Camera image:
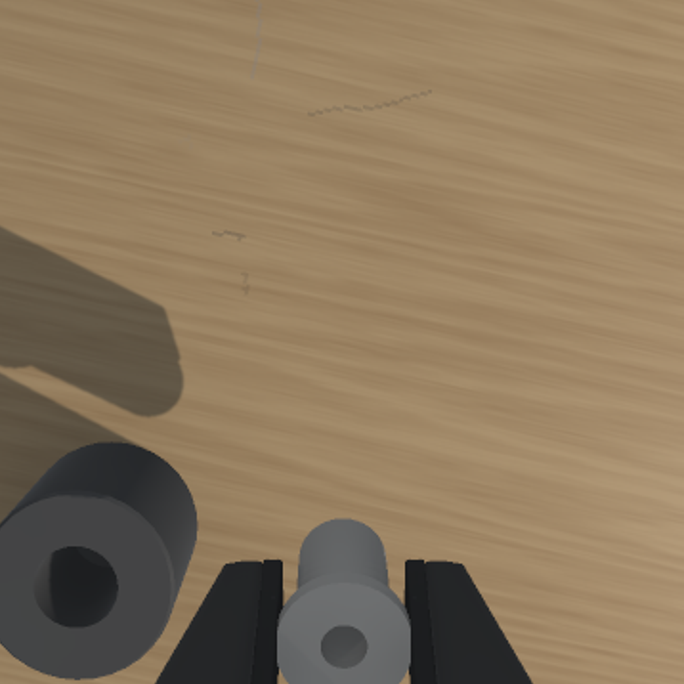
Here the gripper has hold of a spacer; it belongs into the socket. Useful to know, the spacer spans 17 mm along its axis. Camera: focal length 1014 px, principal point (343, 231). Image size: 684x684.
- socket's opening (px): (75, 587)
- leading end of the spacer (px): (342, 559)
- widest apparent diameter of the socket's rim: 85 px
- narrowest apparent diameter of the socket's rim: 81 px
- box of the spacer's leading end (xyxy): [299, 518, 385, 599]
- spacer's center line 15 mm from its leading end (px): (343, 634)
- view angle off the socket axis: 28°
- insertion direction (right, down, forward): [0.00, -0.09, 1.00]
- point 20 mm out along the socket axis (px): (22, 677)
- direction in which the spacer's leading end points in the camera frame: [-0.01, -0.17, 0.99]
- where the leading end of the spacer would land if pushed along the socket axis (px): (342, 541)
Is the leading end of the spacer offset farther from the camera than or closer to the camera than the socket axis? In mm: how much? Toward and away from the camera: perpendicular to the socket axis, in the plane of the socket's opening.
closer, 14.5 mm
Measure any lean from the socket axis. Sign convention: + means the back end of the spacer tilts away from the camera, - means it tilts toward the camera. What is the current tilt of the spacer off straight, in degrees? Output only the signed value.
+4
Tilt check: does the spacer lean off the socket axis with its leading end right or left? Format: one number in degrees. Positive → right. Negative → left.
-2
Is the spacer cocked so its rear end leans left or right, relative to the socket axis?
right
